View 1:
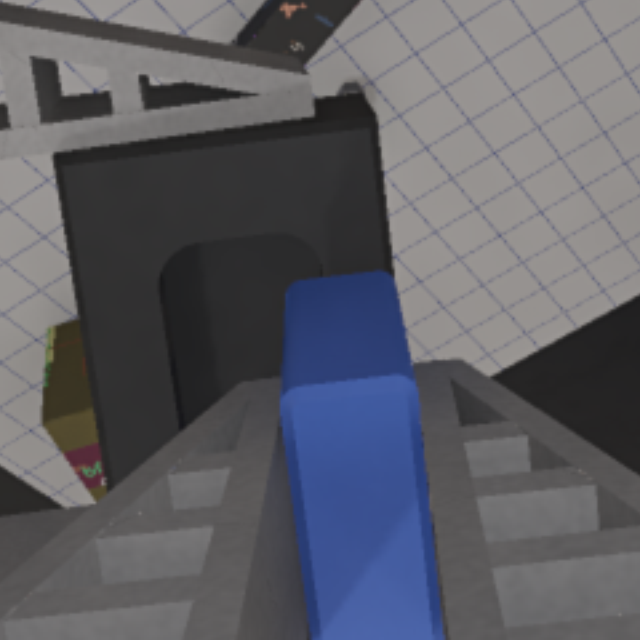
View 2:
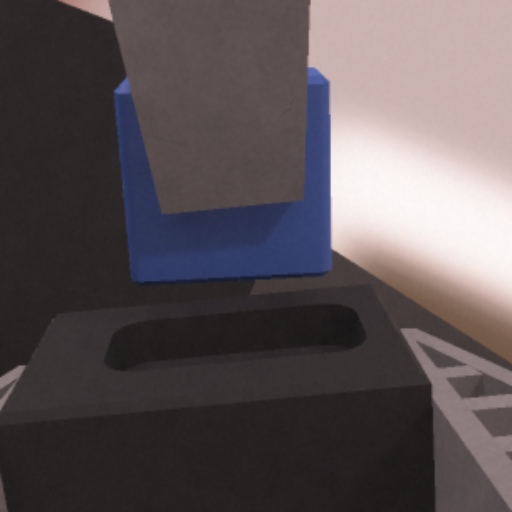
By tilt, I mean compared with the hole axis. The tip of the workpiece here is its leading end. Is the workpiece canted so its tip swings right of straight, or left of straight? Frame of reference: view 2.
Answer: Left
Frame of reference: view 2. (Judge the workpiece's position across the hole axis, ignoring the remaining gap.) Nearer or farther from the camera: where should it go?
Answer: nearer
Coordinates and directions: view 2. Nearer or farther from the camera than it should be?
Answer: farther
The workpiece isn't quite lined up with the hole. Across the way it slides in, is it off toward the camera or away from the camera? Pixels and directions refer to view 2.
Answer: away
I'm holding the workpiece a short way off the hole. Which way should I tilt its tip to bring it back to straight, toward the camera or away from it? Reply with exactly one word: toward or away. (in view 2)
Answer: toward
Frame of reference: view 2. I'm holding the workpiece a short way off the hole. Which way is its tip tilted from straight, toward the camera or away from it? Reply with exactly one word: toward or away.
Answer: away
